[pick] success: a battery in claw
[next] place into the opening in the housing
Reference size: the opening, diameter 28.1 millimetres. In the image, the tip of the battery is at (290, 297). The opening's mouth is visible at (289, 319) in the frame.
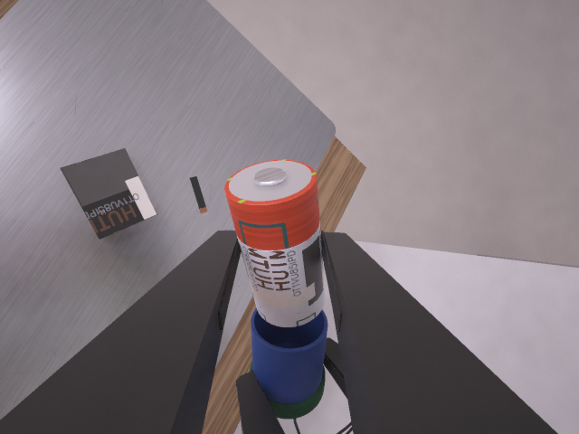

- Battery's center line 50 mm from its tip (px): (270, 178)
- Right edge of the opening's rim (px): (324, 320)
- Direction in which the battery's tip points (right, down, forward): [0.12, 0.82, 0.56]
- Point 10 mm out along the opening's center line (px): (290, 299)
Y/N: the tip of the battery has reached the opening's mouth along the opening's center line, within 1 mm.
No
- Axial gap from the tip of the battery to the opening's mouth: 14 mm
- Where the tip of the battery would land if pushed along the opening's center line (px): (289, 324)
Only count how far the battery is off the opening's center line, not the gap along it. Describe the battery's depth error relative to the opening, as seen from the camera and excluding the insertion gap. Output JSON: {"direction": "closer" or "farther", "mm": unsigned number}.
{"direction": "closer", "mm": 3}
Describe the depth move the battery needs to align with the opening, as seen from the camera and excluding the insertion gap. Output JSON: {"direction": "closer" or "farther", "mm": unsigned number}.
{"direction": "farther", "mm": 3}
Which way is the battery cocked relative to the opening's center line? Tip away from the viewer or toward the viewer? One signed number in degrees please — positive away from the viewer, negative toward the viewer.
9
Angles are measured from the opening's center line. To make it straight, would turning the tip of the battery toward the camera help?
Yes
